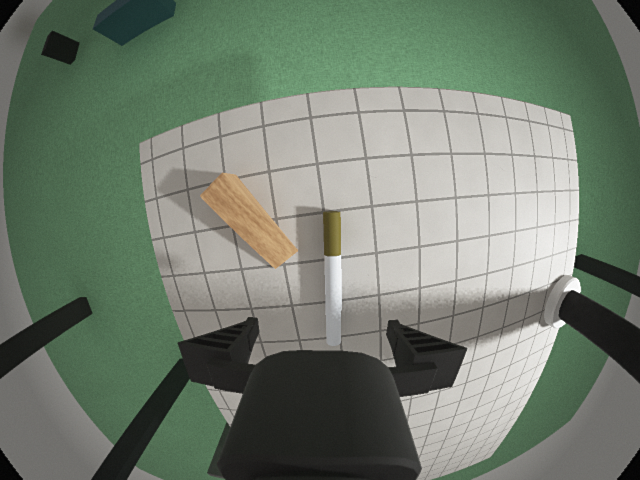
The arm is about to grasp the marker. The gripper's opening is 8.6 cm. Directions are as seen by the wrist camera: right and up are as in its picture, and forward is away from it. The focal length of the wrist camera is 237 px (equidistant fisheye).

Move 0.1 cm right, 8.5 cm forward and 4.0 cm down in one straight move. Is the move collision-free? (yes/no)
yes

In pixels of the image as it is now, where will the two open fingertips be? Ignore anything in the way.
(281, 333) and (363, 334)

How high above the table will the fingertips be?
1.6 cm
